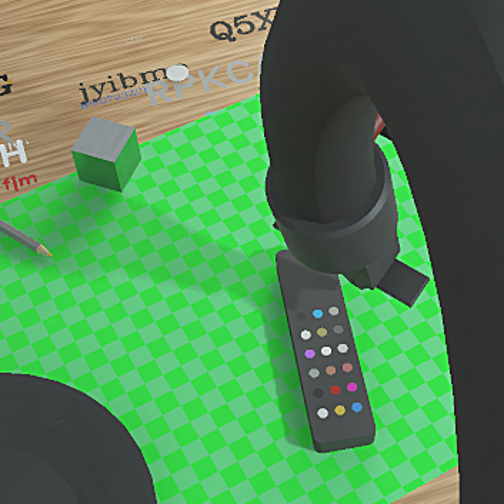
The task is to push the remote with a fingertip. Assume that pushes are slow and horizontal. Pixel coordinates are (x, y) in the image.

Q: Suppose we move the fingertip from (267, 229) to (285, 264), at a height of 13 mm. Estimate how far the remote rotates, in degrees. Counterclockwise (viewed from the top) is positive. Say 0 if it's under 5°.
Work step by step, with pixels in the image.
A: In the image, it goes mostly down.
The center of mass is at (323, 343).
The push's line passes through the center of mass.
Pushing down, through the center of mass, slides it with almost no turn.
Answer: 0
